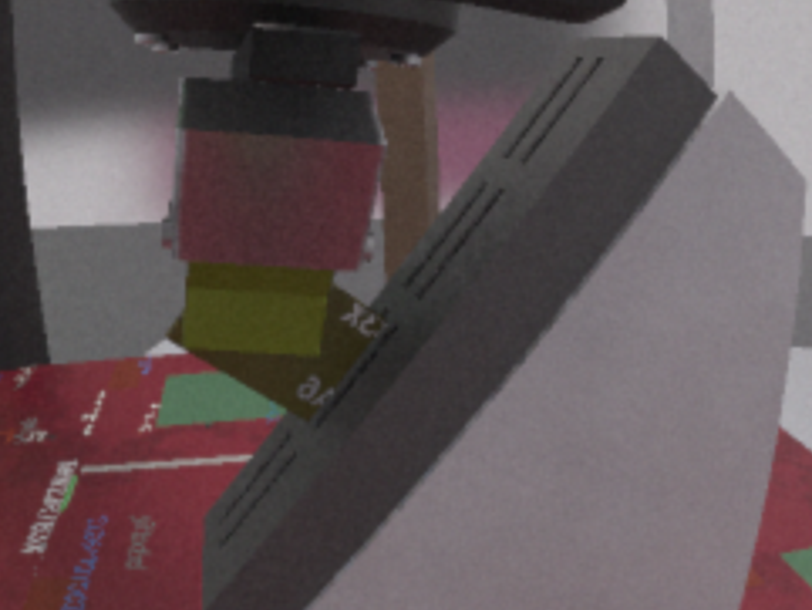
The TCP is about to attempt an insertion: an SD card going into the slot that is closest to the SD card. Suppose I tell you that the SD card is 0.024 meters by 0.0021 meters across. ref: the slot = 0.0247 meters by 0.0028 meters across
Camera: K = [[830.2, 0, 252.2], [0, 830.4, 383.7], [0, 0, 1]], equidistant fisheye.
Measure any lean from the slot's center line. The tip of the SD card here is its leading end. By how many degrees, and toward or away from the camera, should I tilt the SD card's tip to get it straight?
9.2 degrees, toward the camera.
